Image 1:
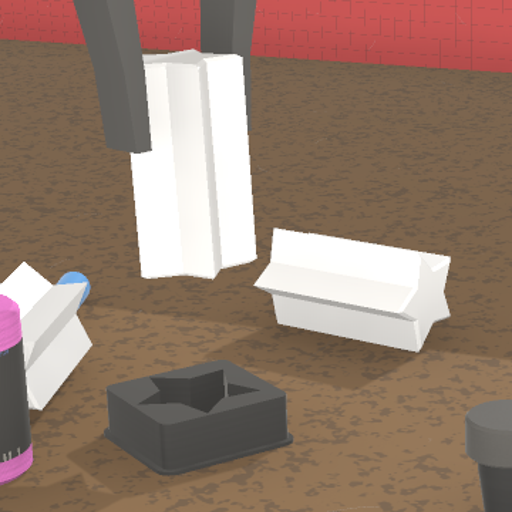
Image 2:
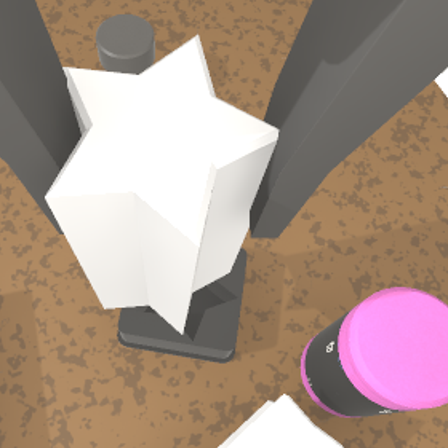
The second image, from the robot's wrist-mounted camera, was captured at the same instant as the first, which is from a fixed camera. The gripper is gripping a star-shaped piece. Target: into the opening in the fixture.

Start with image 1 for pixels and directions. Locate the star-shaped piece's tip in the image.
(193, 266)
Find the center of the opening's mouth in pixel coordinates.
(195, 390)
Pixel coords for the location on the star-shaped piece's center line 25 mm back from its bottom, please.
(188, 196)
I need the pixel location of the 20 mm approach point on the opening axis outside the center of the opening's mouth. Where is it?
(192, 336)
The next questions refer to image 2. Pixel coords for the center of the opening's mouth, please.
(184, 288)
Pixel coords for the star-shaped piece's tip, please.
(161, 272)
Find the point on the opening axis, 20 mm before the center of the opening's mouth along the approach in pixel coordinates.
(186, 271)
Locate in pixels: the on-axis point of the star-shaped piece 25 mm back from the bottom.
(161, 241)
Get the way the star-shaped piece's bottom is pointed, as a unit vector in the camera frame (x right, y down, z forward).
[-0.02, 0.29, 0.96]
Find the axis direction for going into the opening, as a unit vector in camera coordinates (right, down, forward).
[-0.01, 0.32, 0.95]
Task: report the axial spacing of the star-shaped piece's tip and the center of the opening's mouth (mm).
41.6
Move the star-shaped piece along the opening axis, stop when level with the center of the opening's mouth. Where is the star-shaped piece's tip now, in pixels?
(163, 309)
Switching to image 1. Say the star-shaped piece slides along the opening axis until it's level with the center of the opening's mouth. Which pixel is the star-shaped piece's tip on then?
(199, 377)
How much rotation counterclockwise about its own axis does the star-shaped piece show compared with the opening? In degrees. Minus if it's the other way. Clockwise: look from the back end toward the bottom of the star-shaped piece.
9.1
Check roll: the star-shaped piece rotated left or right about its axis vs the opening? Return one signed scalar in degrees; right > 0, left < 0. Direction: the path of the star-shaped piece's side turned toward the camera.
9.1
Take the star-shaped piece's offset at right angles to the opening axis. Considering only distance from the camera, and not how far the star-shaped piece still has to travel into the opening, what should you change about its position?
Move it closer to the camera
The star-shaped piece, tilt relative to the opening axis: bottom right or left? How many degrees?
1.6° right
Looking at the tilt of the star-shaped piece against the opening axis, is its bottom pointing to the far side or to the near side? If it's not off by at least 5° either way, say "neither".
neither
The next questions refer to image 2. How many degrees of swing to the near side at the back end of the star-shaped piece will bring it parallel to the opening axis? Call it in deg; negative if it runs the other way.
-2.2
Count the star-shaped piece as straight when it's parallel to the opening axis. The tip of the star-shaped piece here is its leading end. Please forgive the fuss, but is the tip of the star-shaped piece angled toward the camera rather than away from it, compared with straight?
No
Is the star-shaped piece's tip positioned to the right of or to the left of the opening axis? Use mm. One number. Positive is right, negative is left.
-8.5
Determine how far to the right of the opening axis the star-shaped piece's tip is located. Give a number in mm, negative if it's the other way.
-8.5
